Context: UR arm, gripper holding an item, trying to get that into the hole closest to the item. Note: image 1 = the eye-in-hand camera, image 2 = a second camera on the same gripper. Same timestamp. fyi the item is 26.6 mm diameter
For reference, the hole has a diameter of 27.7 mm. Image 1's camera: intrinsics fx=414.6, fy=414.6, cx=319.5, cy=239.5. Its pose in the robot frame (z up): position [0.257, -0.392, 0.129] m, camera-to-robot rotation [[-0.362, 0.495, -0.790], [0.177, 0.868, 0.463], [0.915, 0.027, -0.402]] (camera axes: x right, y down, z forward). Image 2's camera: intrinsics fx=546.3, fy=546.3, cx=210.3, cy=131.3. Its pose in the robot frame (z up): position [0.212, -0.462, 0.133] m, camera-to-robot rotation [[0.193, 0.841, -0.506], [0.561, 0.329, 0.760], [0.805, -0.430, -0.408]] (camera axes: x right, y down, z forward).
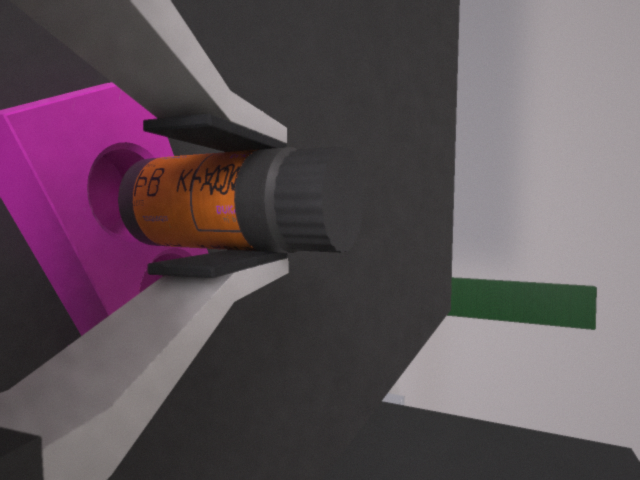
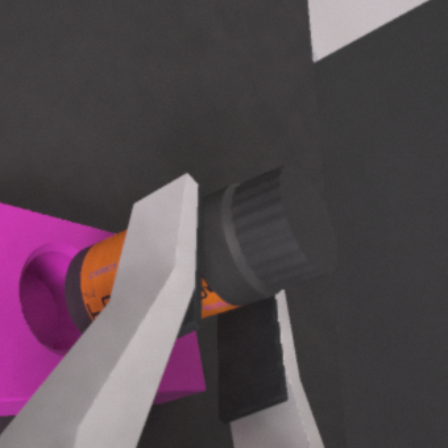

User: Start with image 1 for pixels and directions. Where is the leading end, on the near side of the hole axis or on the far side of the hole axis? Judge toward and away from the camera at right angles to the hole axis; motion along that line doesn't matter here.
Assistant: near side
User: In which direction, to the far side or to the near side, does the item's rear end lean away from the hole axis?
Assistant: near side
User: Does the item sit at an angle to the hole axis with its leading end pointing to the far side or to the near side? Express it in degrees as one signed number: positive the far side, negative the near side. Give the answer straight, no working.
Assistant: 3
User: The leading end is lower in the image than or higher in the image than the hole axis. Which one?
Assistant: lower
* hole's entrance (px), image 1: (132, 192)
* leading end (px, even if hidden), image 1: (151, 202)
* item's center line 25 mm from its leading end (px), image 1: (214, 201)
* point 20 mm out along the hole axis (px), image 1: (181, 191)
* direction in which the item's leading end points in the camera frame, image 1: [-0.89, -0.03, 0.45]
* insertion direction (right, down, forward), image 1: [-0.92, -0.03, 0.40]
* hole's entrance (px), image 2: (66, 297)
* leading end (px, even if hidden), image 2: (97, 296)
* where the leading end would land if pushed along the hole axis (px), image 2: (73, 306)
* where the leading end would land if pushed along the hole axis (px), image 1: (129, 202)
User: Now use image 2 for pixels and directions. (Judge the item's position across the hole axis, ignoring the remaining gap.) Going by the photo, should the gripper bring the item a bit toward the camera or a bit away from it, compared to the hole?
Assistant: A bit toward the camera, 1.2 mm.
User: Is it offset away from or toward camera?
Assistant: Away
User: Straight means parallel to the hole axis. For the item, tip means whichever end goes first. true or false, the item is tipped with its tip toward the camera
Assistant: false
